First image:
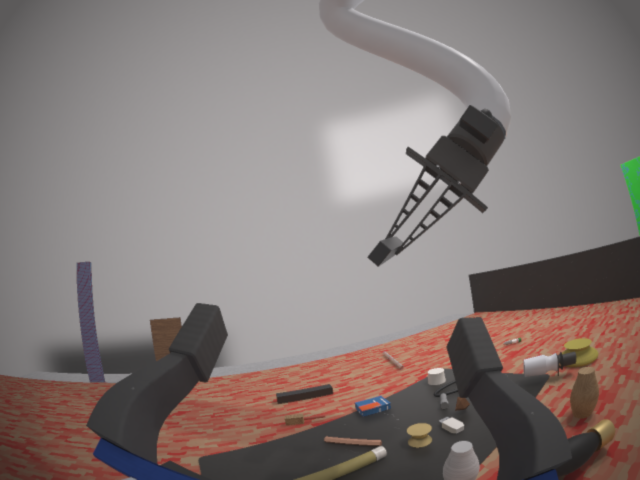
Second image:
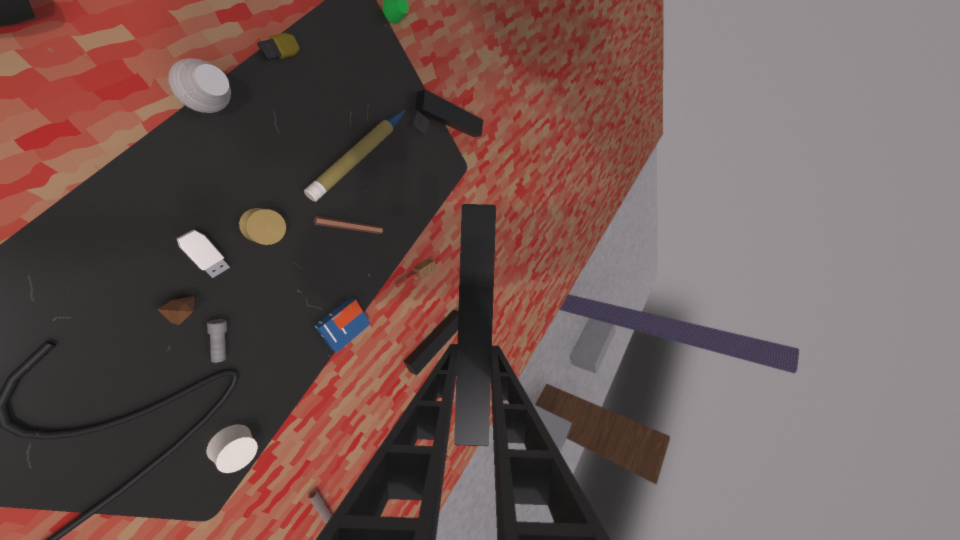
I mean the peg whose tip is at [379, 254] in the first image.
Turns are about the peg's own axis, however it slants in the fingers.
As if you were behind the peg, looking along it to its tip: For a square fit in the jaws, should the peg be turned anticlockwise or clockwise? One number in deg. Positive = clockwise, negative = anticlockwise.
0

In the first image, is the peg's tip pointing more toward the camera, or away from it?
toward

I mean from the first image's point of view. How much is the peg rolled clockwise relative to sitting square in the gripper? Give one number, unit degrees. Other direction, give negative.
0
